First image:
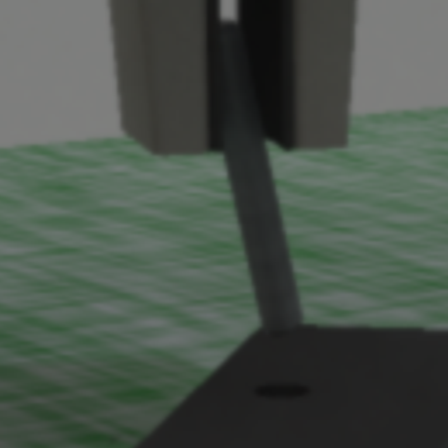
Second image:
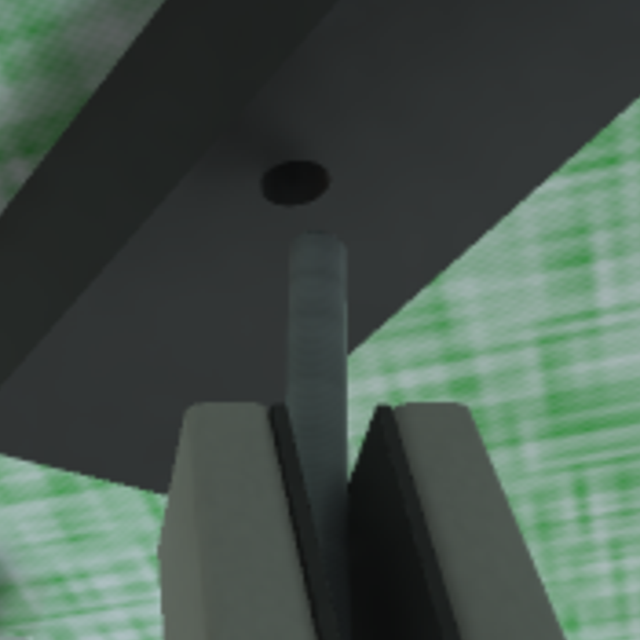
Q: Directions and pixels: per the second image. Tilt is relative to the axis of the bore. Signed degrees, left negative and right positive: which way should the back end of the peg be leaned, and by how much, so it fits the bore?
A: +14°

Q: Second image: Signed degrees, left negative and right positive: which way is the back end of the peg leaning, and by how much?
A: -14°
